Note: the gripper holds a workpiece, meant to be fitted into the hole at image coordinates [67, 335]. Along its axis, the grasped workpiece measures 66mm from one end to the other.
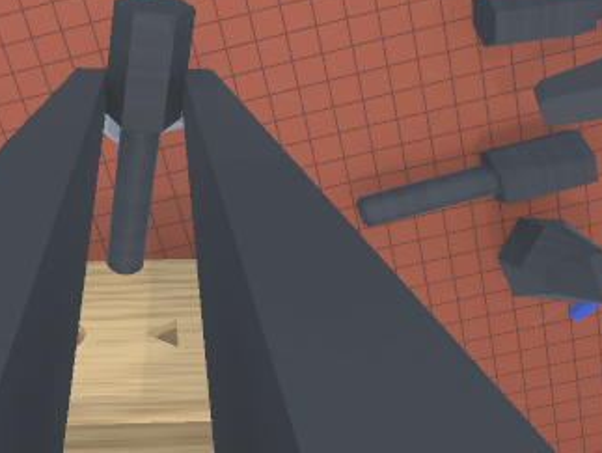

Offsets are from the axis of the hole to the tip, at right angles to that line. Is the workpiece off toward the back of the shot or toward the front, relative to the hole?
Toward the front
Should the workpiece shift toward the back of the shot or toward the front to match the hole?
Toward the back
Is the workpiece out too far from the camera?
No
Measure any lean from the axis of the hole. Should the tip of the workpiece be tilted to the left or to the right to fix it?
The tip should be tilted to the right.
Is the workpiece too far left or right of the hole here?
right
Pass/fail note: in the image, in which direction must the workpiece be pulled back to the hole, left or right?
Left
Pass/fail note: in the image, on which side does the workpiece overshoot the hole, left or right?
Right
